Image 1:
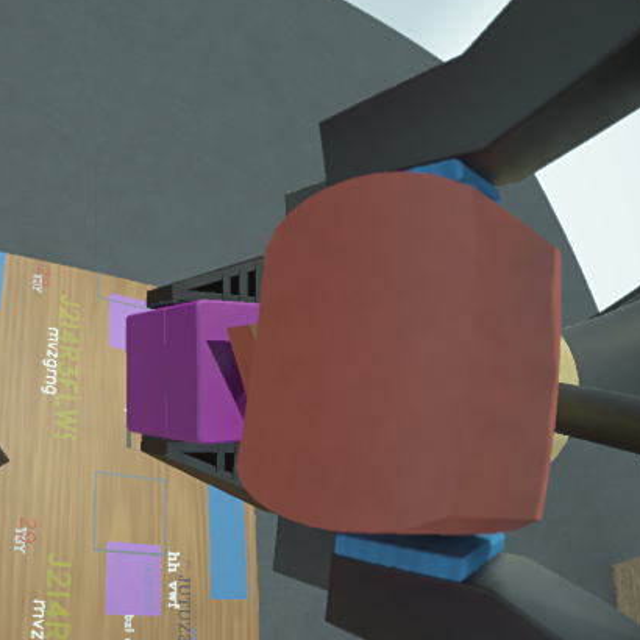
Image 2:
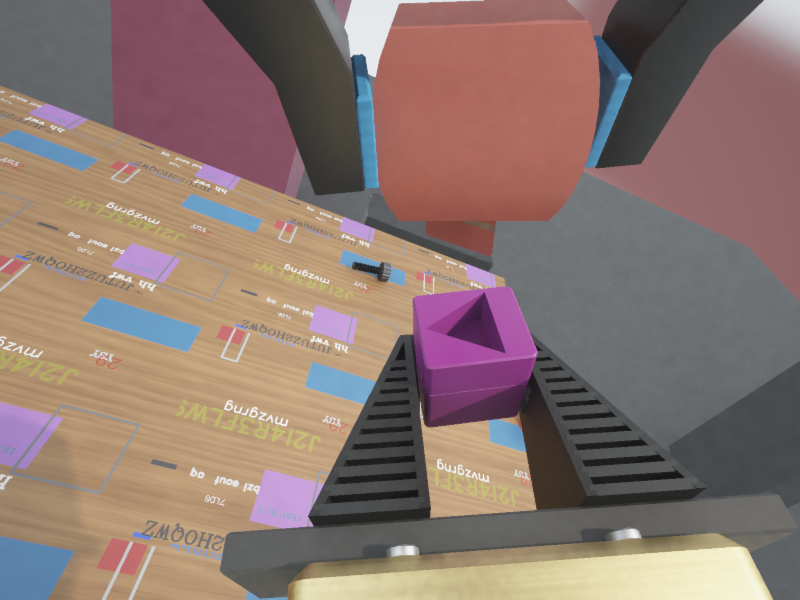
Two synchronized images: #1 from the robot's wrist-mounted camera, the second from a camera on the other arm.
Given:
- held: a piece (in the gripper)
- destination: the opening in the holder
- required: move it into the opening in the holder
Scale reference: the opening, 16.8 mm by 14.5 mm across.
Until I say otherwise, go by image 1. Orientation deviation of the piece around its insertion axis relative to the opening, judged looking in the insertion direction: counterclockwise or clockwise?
clockwise
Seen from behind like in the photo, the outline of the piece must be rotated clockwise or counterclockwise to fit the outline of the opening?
counterclockwise
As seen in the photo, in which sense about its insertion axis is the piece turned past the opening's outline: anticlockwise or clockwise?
clockwise
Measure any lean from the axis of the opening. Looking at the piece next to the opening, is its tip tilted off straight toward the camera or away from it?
Its tip is tilted off away from the camera.
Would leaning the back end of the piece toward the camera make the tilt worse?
Yes
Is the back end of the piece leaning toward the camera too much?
Yes
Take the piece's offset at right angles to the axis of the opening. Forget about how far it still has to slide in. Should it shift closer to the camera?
No
